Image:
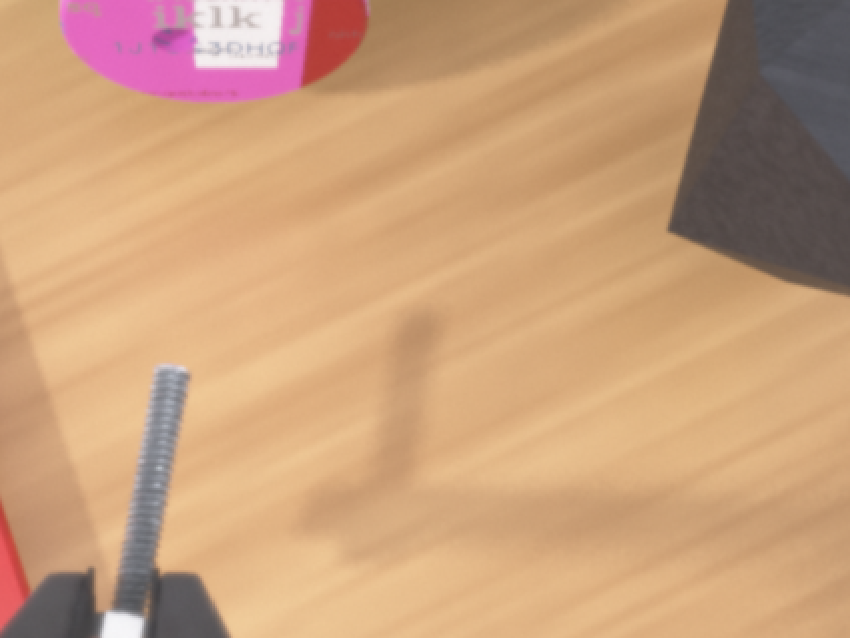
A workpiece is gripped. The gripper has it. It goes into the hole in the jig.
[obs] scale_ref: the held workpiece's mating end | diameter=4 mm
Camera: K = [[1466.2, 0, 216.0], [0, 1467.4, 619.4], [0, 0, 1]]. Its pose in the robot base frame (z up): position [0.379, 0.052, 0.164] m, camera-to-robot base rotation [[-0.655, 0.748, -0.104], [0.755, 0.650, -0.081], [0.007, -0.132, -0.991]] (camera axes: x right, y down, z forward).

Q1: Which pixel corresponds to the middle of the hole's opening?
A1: (175, 40)

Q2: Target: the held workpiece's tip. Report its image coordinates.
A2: (173, 370)

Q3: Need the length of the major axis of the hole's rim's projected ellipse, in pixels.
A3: 46

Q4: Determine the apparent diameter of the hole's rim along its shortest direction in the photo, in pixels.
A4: 24

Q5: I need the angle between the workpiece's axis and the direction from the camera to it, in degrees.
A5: 74

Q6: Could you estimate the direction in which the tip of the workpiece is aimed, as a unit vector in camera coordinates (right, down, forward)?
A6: [0.18, -0.98, 0.12]

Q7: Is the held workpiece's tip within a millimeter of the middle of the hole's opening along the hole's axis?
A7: no

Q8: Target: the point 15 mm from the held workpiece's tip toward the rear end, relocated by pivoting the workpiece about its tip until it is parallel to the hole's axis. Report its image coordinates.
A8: (173, 517)

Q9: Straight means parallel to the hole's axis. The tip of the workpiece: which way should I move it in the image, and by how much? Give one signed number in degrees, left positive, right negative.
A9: 10°

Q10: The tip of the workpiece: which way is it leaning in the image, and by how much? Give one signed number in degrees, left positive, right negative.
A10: -10°

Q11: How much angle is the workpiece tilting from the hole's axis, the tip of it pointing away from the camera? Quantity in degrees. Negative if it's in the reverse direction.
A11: -1

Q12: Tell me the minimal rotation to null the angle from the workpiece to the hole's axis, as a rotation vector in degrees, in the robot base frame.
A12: [1, -1, 10]

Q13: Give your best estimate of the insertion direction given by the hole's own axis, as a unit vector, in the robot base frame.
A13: [-0.76, -0.66, 0.00]

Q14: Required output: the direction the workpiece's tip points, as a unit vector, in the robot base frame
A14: [-0.86, -0.51, 0.01]
